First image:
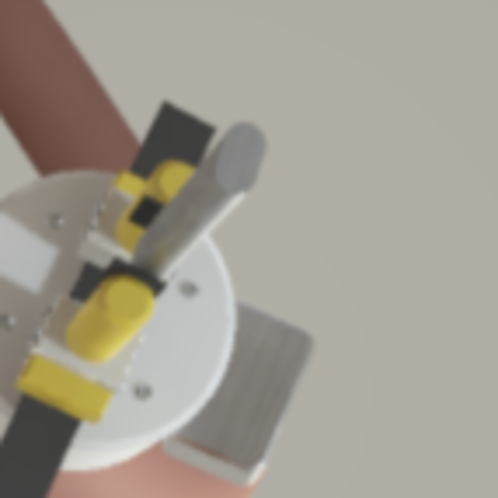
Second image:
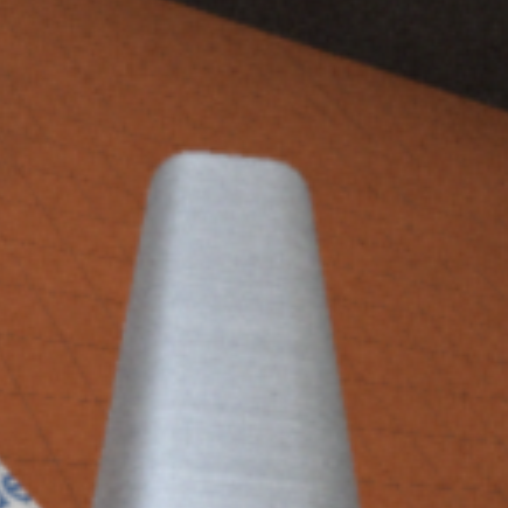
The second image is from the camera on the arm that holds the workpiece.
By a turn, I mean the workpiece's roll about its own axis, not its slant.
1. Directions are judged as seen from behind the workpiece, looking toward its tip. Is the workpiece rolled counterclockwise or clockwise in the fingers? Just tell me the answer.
clockwise

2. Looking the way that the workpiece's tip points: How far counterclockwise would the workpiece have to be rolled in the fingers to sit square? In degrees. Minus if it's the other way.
6

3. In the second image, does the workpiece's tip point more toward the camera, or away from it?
away

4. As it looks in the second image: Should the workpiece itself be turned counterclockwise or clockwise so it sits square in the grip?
counterclockwise
